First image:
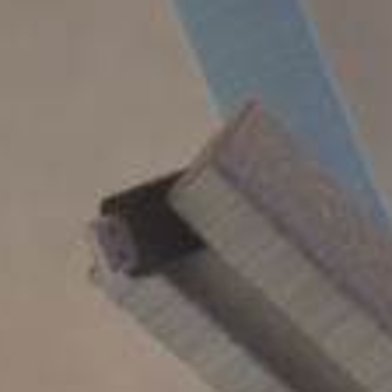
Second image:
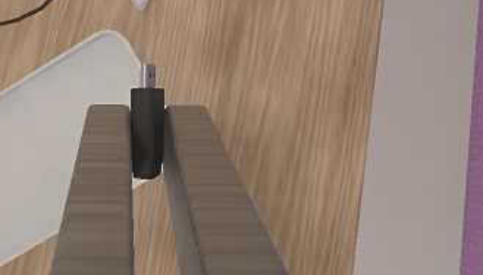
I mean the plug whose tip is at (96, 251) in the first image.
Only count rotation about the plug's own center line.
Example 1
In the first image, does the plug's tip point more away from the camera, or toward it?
Toward
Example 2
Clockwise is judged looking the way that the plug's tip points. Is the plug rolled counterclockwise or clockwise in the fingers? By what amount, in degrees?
Counterclockwise, 21°
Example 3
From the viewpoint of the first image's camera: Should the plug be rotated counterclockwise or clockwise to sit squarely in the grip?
Counterclockwise
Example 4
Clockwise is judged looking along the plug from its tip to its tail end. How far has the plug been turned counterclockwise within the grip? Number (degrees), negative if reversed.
-21
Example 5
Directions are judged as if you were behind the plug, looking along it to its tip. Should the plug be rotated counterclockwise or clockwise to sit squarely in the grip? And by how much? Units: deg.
Clockwise, 21°
